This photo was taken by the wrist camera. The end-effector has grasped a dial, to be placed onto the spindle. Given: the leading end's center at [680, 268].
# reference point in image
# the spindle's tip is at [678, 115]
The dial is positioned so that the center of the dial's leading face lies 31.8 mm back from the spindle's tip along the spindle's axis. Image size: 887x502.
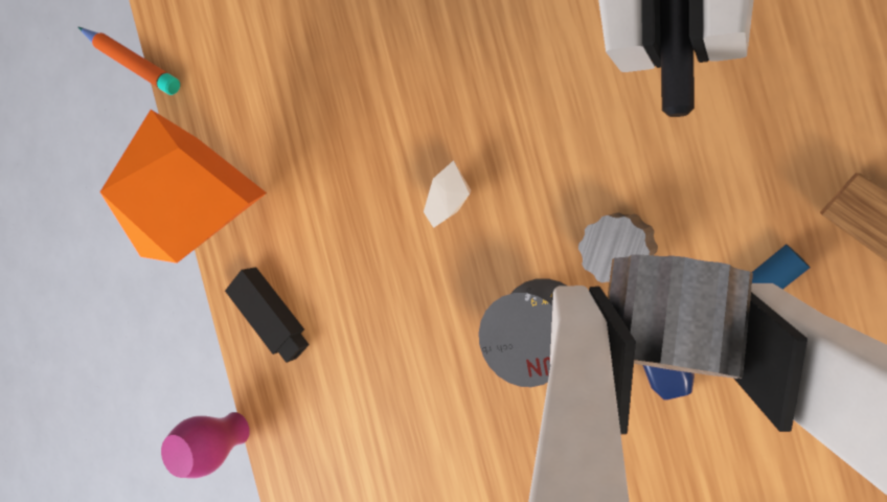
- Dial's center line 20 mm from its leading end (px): [669, 365]
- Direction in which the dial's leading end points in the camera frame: [0.16, -0.98, 0.15]
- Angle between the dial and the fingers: 64°
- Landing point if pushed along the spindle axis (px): [678, 115]
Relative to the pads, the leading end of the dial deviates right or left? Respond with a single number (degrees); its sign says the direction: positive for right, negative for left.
10
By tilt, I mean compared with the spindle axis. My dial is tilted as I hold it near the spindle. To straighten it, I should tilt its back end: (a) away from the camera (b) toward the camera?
a
